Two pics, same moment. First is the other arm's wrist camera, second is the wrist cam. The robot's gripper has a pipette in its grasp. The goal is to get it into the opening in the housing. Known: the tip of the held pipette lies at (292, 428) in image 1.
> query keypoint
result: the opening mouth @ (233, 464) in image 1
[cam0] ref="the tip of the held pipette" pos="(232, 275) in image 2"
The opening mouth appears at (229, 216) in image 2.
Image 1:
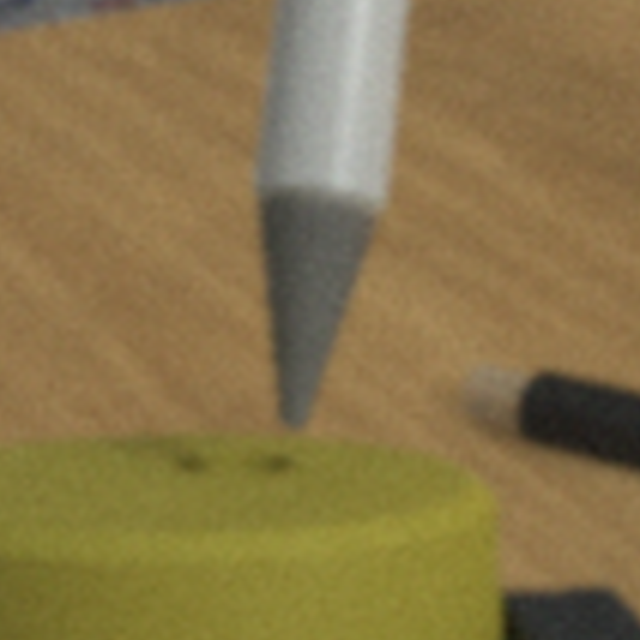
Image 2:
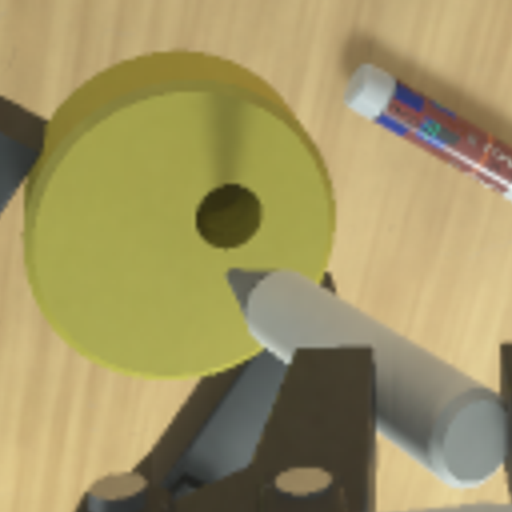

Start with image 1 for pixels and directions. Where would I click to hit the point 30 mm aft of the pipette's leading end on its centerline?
(336, 46)

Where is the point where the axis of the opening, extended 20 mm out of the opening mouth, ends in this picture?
(230, 205)

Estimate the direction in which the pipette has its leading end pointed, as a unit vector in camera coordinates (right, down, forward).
[-0.14, 0.93, -0.33]

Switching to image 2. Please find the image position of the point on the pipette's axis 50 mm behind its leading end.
(398, 388)

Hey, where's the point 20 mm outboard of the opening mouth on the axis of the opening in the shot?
(250, 267)

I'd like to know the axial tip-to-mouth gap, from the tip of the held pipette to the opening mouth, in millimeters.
3.6 mm

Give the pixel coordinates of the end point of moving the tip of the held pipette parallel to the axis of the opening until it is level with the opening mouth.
(228, 265)

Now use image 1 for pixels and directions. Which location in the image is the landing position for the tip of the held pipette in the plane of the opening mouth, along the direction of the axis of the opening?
(293, 477)

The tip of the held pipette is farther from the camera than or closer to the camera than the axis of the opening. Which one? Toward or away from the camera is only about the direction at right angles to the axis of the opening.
closer

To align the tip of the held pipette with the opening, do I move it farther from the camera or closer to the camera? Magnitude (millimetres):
farther, 6.2 mm

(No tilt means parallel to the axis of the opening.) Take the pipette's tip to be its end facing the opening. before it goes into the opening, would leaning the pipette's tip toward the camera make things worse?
yes

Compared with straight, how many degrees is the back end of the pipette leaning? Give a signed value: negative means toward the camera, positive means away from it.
+13°

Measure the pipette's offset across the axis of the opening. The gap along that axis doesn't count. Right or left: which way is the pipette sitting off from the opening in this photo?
right

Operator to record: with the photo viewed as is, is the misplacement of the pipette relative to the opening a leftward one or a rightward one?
Rightward

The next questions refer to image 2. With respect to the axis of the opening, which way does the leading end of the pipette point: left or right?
left

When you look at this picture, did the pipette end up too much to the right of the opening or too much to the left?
left
